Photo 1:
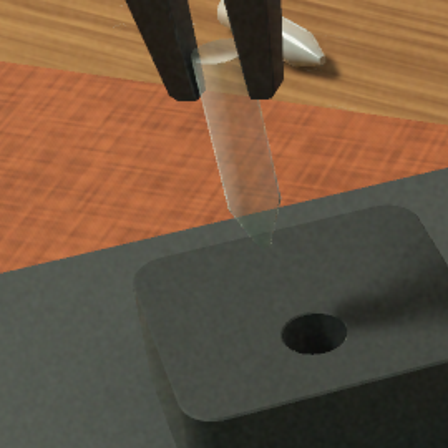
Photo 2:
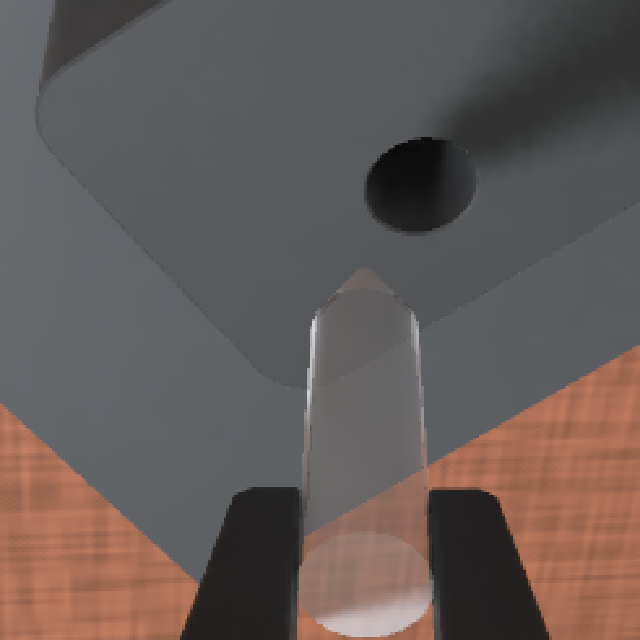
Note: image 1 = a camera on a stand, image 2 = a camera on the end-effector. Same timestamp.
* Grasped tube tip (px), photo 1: (264, 244)
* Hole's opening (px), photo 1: (314, 332)
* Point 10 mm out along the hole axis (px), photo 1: (311, 302)
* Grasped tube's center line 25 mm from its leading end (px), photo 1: (243, 156)
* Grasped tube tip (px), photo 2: (364, 278)
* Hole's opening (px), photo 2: (422, 187)
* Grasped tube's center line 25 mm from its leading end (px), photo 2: (364, 401)
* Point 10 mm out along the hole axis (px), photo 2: (433, 226)
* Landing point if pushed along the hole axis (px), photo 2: (343, 176)
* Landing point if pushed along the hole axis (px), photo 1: (274, 320)

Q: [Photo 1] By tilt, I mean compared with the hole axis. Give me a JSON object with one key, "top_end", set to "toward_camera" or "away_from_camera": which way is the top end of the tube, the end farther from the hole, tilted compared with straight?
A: {"top_end": "away_from_camera"}

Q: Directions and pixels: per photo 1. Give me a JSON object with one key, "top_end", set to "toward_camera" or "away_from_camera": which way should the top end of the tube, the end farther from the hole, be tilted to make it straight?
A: {"top_end": "toward_camera"}

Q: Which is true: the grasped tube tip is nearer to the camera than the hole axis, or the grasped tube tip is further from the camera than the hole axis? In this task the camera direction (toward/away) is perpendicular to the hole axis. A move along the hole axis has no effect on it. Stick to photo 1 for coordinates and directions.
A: Further

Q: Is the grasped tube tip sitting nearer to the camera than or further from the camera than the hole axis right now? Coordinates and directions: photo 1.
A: Further

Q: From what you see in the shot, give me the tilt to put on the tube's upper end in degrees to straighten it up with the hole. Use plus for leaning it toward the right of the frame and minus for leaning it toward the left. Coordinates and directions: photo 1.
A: 5.4°
